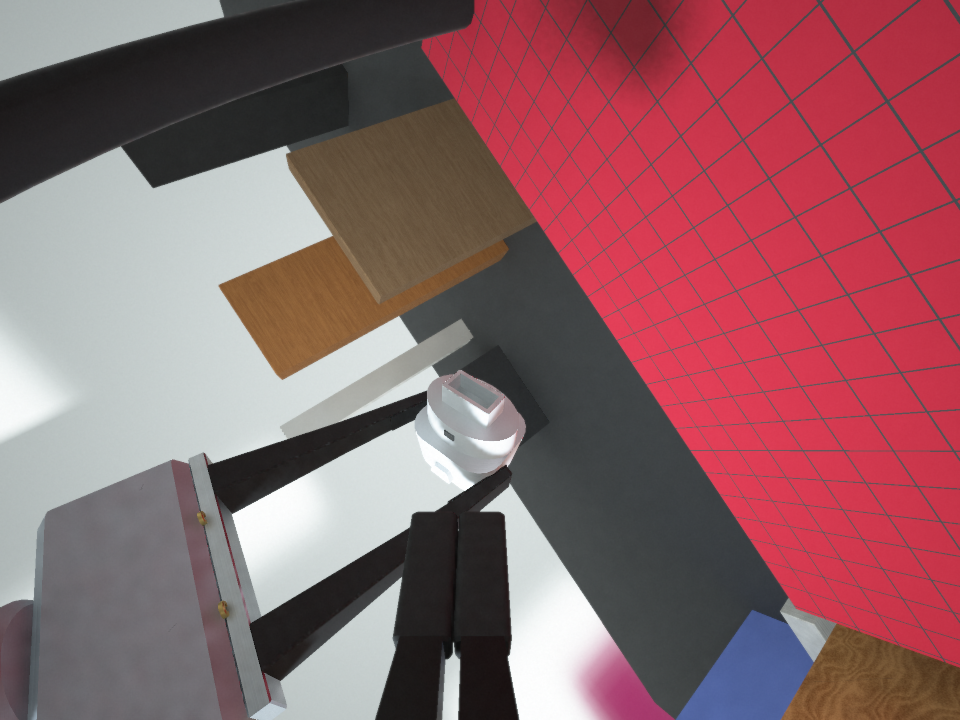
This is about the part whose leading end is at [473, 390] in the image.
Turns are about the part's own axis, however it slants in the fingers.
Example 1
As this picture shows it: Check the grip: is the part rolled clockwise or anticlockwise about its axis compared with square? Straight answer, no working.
anticlockwise
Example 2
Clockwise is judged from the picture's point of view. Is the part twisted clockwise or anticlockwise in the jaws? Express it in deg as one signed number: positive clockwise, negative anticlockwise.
-17
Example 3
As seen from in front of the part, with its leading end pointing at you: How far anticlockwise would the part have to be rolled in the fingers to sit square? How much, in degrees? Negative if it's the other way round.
-17
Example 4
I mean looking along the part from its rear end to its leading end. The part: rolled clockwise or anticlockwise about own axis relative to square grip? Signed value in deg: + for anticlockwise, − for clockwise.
-17
